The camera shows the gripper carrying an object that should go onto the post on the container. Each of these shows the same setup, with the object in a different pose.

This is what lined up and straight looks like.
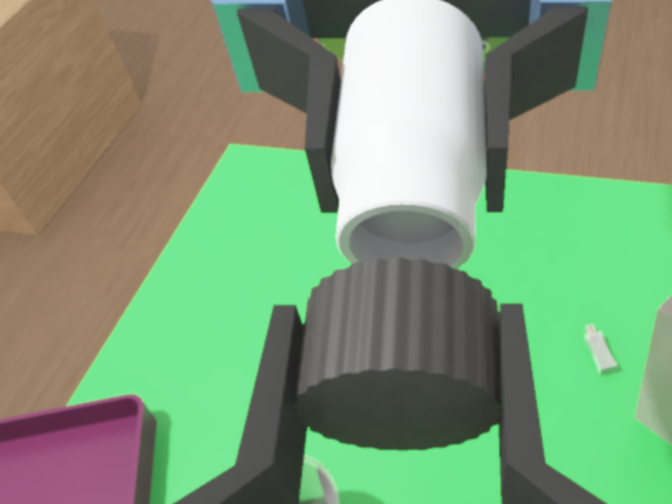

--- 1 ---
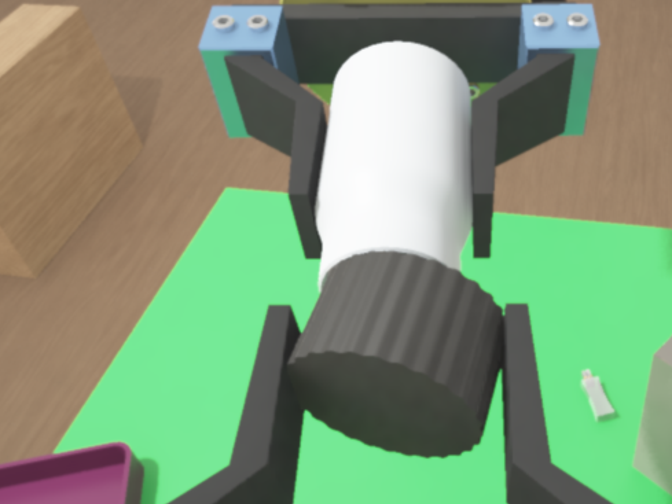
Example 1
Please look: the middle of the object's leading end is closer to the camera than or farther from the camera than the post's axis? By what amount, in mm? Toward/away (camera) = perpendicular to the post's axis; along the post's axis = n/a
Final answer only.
Closer, 2.8 mm
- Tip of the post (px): (389, 293)
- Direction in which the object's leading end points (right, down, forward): [0.25, -0.75, 0.61]

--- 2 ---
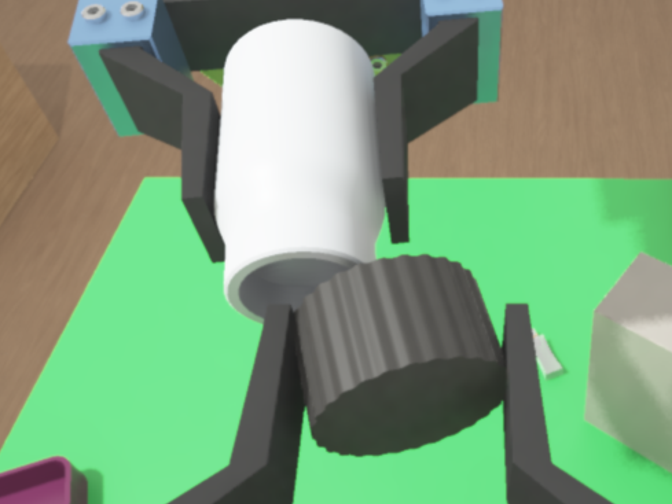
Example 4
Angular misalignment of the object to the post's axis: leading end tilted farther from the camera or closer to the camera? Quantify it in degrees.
Farther, 1°
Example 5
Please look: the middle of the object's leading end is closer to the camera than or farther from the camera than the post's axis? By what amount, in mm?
Farther, 3.0 mm
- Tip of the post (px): (302, 293)
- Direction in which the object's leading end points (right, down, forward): [-0.29, -0.78, 0.55]

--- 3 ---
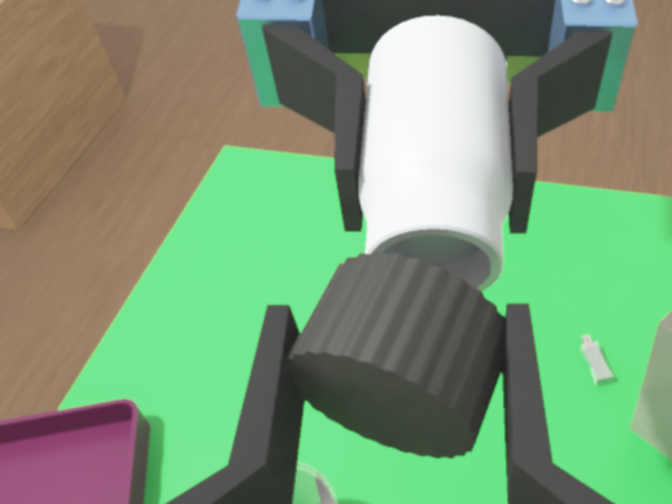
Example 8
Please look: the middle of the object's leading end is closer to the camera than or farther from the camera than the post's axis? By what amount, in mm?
Closer, 2.9 mm
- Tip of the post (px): (434, 268)
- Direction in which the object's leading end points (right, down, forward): [0.34, -0.77, 0.55]

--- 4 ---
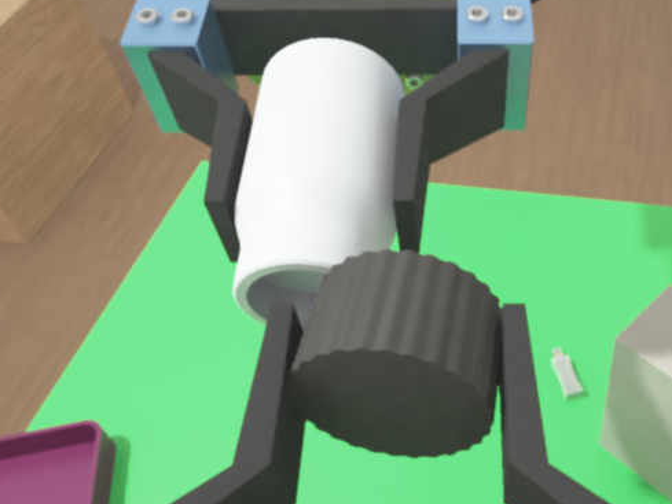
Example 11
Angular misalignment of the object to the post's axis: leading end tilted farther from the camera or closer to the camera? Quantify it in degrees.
Farther, 5°
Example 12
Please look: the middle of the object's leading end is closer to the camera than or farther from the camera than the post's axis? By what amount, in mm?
Closer, 4.7 mm
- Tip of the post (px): (306, 302)
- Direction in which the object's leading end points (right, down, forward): [0.13, -0.74, 0.66]

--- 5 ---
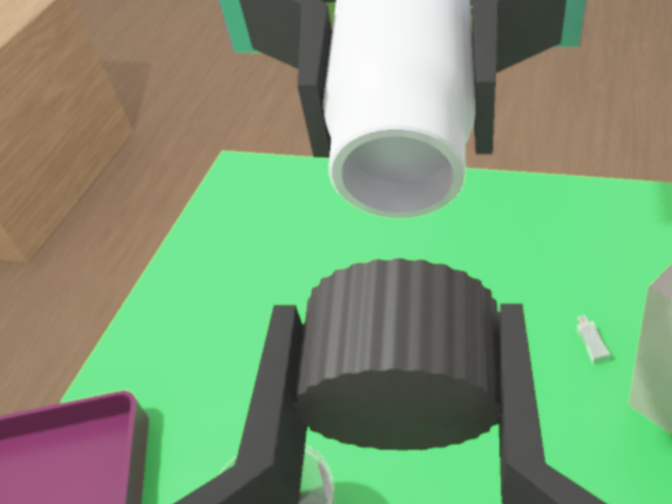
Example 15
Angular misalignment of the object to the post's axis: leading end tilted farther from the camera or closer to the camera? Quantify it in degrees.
Closer, 2°
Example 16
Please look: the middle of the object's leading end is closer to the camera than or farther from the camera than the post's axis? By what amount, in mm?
Farther, 6.3 mm
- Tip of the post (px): (397, 176)
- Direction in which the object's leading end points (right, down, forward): [-0.01, -0.82, 0.57]
